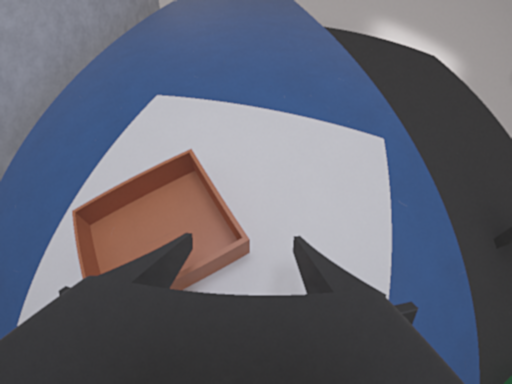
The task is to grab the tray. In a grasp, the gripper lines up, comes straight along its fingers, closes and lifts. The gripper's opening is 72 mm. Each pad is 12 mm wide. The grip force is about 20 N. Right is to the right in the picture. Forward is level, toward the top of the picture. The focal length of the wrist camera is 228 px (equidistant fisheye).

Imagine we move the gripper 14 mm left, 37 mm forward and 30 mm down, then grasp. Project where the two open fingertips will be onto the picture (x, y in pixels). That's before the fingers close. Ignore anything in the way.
[190, 213] and [269, 216]

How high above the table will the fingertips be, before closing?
17 mm

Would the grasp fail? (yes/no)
no

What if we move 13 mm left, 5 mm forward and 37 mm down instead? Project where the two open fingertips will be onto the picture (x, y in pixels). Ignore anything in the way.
[189, 250] and [271, 253]

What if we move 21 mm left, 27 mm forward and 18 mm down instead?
[178, 217] and [262, 220]

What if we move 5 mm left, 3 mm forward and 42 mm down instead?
[199, 254] and [279, 256]
